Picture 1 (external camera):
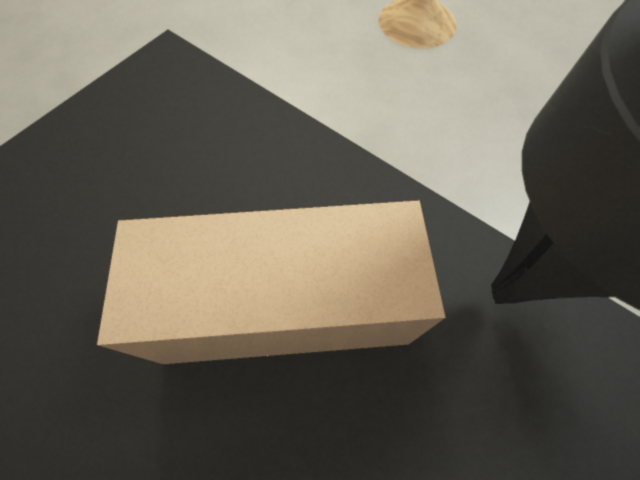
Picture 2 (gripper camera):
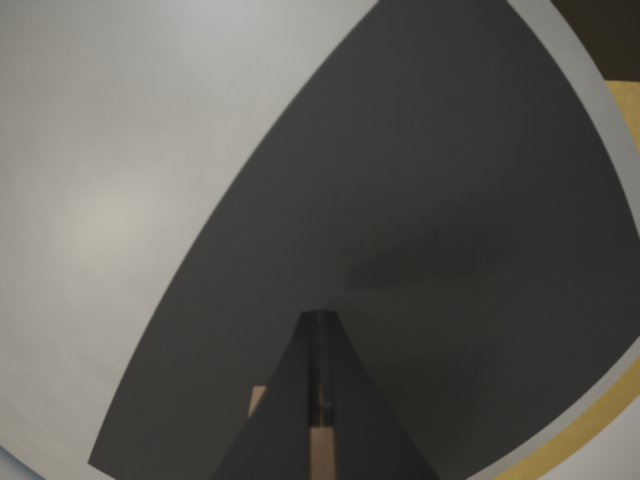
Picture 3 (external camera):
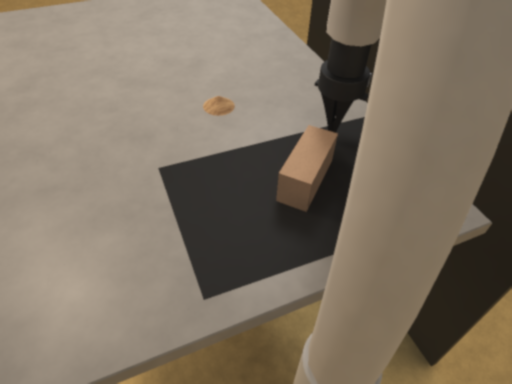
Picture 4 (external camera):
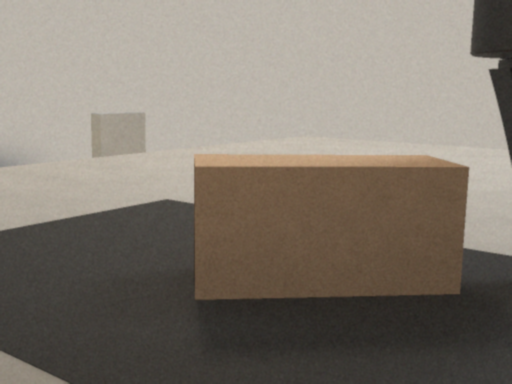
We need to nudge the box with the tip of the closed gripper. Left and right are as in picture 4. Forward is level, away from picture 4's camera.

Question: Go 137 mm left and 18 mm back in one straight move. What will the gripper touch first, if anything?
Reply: The box
